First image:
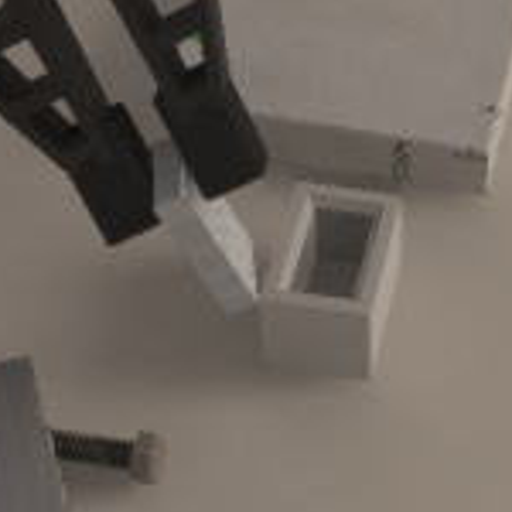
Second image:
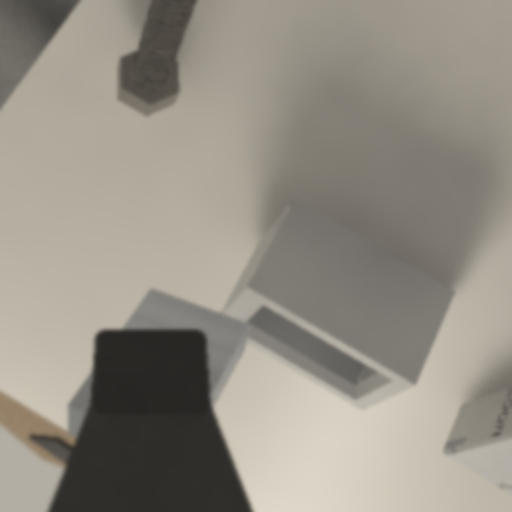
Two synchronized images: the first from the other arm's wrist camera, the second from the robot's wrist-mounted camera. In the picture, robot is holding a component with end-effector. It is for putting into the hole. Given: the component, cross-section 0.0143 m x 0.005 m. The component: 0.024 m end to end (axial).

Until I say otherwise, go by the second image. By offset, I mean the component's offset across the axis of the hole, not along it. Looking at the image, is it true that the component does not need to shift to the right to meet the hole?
No

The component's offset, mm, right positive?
-16.0 mm

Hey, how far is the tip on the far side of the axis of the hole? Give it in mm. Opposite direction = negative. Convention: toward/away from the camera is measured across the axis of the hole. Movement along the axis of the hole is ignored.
-12.8

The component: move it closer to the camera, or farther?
Farther

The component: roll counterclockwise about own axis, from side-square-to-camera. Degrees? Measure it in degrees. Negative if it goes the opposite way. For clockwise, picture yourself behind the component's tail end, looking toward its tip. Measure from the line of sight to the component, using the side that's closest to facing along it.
+16

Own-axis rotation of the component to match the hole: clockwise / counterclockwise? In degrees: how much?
clockwise, 18°

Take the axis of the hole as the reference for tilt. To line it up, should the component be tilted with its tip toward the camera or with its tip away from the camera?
Tilt it 22° with its tip toward the camera.

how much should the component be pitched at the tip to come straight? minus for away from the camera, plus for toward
+22°

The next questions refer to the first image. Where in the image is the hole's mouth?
[332, 245]

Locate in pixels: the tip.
[241, 278]

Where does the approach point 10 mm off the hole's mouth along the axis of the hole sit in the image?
[331, 201]

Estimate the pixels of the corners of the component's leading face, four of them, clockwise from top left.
[226, 254], [250, 244], [256, 304], [231, 314]

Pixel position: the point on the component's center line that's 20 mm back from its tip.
[179, 188]

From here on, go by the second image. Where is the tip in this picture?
[199, 317]

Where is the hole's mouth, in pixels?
[308, 352]

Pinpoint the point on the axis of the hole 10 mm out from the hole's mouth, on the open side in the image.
[280, 409]

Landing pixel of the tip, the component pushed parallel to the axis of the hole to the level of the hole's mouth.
[225, 269]

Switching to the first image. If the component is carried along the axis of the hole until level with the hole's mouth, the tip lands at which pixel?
[244, 314]

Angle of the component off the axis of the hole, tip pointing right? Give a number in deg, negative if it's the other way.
+22

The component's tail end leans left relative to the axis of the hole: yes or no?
yes
